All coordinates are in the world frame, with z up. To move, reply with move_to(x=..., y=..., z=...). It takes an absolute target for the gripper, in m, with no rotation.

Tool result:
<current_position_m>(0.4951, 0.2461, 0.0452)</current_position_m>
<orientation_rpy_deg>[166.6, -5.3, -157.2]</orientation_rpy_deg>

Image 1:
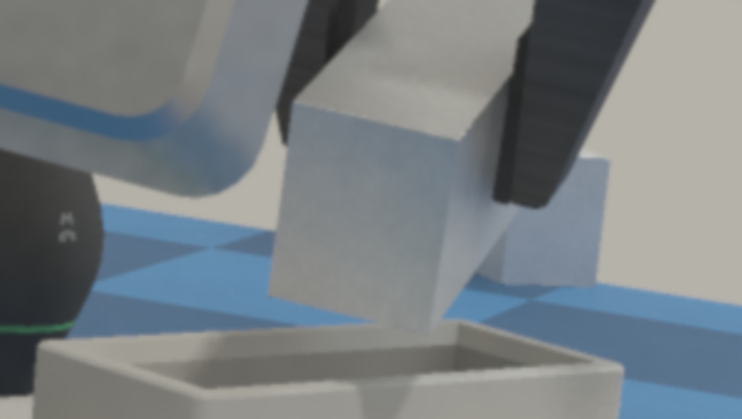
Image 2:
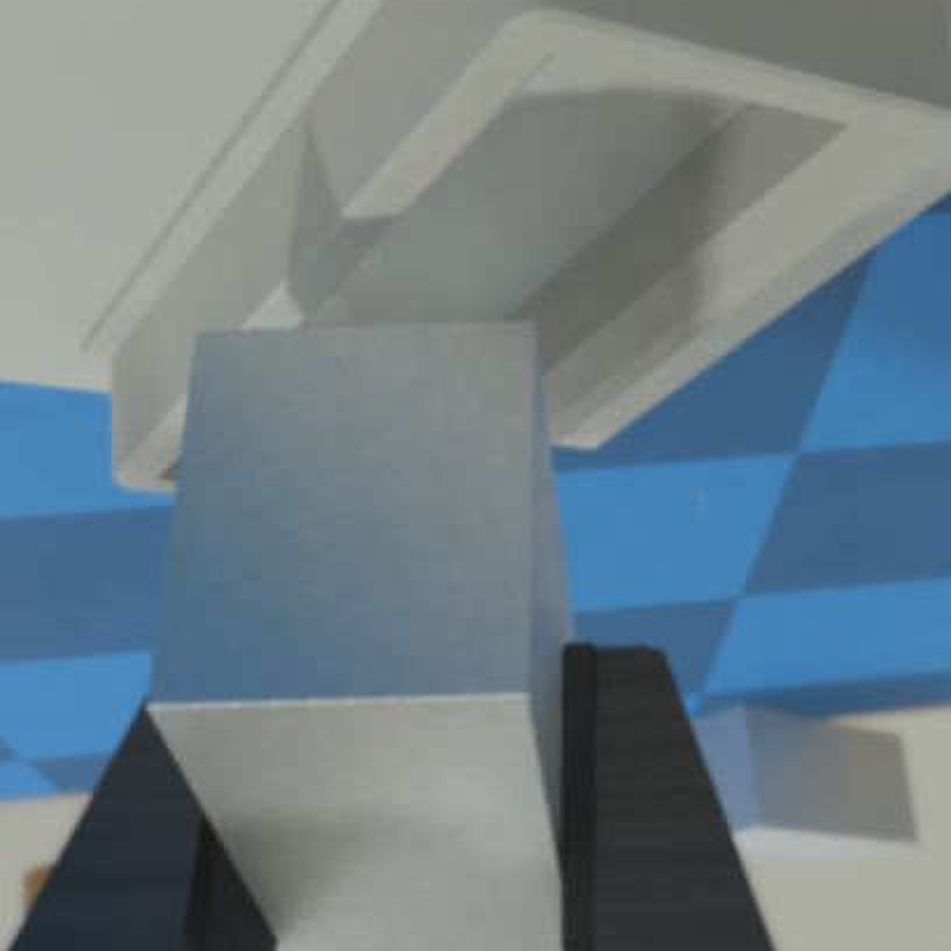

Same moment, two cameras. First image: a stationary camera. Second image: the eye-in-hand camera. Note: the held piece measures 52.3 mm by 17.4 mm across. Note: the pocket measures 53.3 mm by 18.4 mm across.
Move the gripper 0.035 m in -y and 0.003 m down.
move_to(x=0.4951, y=0.2111, z=0.0422)
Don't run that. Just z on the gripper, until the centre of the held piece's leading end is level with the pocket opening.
move_to(x=0.4951, y=0.2461, z=0.0316)
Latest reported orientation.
[166.6, -5.3, -157.2]
